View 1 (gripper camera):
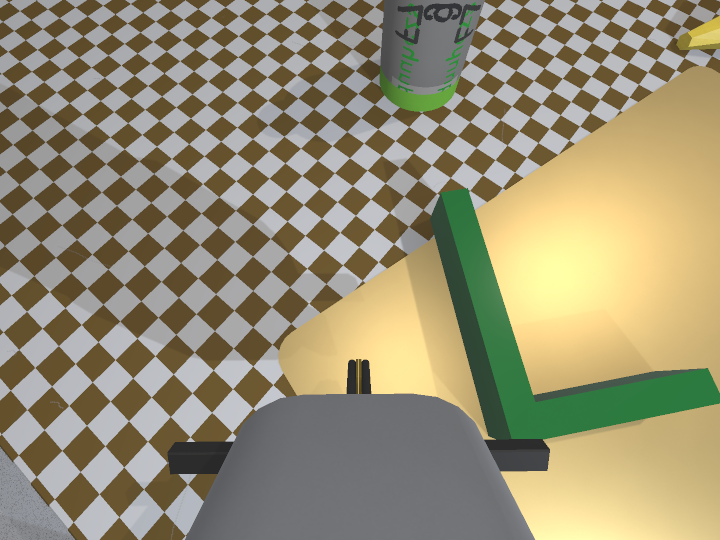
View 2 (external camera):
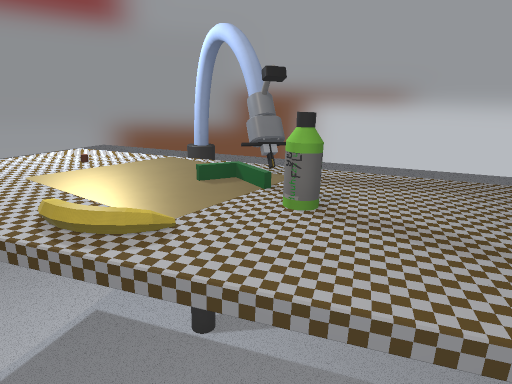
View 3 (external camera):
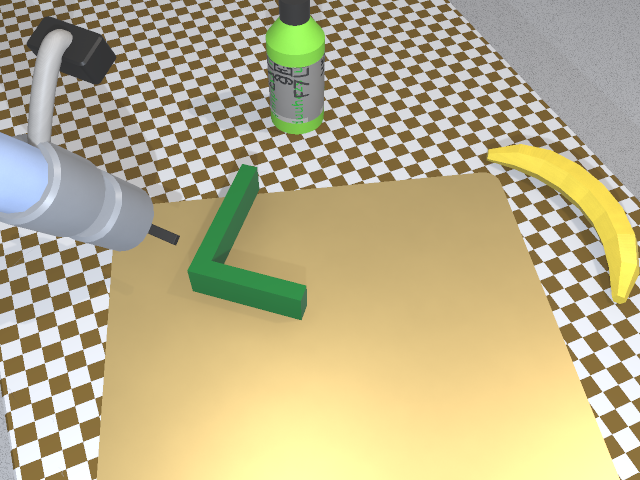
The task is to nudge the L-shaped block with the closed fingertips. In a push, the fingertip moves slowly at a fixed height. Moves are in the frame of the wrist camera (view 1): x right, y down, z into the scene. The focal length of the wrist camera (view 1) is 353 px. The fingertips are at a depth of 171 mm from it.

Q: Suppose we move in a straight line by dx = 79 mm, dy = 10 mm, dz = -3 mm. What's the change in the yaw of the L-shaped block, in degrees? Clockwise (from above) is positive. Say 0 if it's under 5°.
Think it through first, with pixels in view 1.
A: The push goes from [358, 373] to [526, 396].
In view 1, it goes mostly right.
The center of mass is at [526, 343]. Projected to the push's height, it's at [530, 342].
The push's line passes below the center of mass.
Pushing right, below the center of mass, turns it counterclockwise.
Answer: -12
